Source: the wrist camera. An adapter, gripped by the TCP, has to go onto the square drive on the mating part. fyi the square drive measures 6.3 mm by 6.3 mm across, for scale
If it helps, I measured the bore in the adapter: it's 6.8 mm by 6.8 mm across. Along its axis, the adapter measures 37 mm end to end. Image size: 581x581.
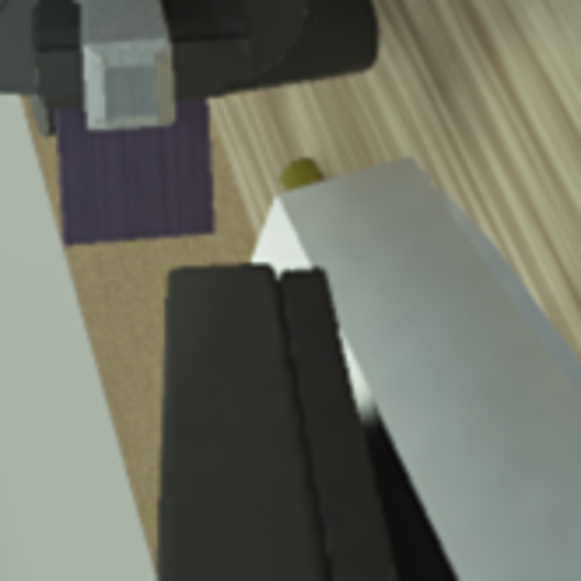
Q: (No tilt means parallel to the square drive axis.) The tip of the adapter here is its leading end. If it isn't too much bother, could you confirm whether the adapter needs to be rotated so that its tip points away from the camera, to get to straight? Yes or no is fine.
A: Yes
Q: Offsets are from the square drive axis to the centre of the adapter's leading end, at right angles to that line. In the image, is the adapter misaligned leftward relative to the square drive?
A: No
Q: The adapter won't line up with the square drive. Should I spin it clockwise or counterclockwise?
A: Spin it 21° counterclockwise.
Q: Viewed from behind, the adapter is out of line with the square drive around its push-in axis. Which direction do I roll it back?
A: Counterclockwise
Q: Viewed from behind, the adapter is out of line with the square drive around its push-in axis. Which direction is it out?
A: Clockwise
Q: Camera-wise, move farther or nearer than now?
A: Nearer
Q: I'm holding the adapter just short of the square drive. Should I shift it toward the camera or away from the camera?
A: I should shift it toward the camera.
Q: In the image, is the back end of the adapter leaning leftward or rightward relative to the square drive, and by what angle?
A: Rightward, 4°
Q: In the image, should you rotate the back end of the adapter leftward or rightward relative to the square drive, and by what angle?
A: Leftward, 4°
